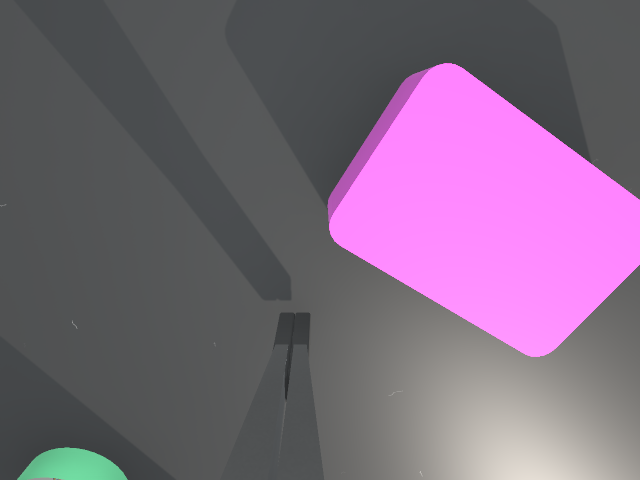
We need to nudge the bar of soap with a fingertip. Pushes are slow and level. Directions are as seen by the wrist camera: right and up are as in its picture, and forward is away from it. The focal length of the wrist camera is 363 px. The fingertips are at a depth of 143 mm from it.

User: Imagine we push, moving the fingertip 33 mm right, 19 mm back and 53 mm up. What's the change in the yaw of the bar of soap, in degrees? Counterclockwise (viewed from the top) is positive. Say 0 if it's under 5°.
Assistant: -25

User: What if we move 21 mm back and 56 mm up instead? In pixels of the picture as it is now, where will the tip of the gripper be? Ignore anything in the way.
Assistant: (291, 171)
